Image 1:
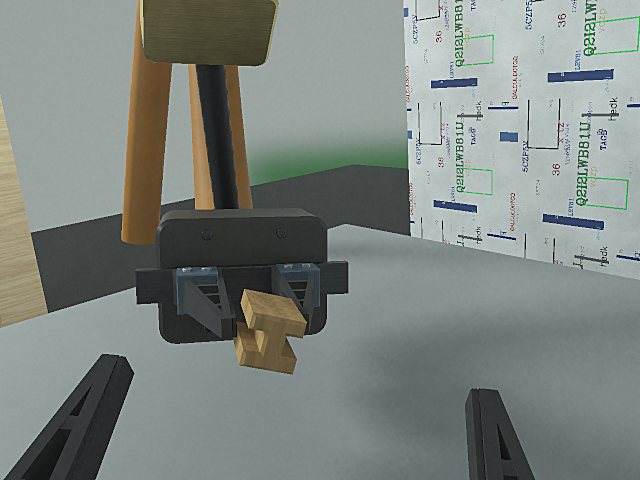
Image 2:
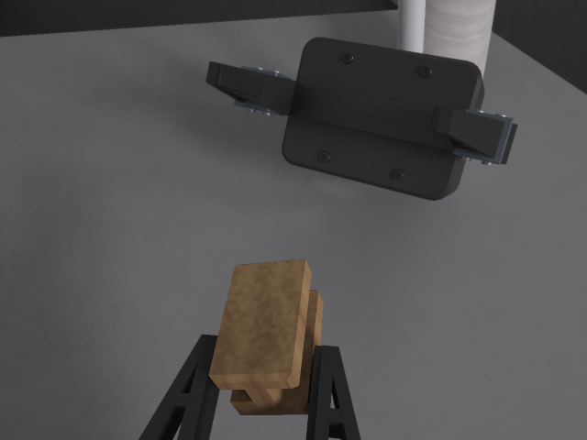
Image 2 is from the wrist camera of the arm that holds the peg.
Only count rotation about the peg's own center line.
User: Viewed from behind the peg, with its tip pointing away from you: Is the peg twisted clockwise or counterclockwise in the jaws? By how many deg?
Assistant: Counterclockwise, 15°

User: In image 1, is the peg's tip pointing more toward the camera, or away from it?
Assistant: Toward

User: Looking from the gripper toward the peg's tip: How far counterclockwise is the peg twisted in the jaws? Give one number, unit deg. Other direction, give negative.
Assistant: 15
